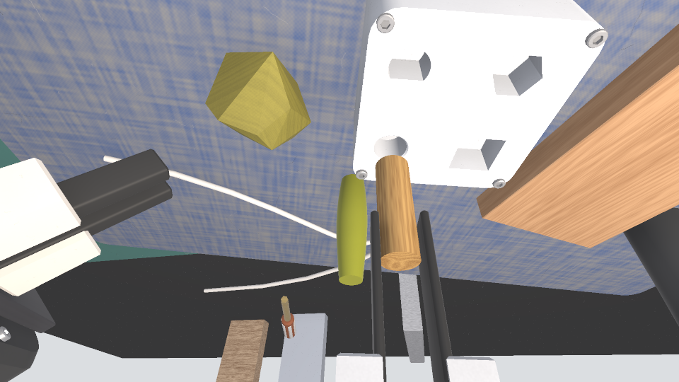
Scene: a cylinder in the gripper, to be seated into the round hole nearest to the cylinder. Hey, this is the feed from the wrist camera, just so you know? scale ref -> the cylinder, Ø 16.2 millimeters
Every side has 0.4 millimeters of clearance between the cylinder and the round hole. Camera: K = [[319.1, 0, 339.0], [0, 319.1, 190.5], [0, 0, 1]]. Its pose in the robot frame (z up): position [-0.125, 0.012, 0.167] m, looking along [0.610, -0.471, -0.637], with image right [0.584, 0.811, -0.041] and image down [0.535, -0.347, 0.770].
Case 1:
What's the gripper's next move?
It's lined up and straight, so guide it straight in.
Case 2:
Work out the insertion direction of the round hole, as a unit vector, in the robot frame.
[0.00, 0.00, -1.00]
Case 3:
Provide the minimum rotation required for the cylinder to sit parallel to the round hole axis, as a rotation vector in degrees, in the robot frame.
[0, 0, 0]
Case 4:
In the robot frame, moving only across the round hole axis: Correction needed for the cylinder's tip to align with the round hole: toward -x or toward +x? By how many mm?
+x, 0.2 mm
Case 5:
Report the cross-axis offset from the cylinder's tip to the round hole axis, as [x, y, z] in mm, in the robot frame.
[0.2, -0.1, 0.0]
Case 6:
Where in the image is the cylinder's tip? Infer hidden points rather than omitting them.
[391, 166]
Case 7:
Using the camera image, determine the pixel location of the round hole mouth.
[390, 149]
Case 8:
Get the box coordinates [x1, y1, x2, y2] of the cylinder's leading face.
[375, 154, 408, 177]
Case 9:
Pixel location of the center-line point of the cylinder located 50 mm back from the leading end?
[399, 257]
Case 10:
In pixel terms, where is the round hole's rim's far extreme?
[391, 160]
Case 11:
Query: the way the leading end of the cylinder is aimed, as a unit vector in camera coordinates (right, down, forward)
[0.04, -0.77, 0.64]
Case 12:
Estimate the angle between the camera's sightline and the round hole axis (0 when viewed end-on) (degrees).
43°
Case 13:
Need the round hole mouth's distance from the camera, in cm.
17.0 cm
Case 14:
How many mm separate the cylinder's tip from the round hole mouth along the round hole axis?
12.8 mm
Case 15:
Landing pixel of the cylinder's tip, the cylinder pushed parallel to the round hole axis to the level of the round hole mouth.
[390, 148]
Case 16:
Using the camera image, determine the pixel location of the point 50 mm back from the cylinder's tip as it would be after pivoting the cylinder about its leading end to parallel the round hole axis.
[399, 257]
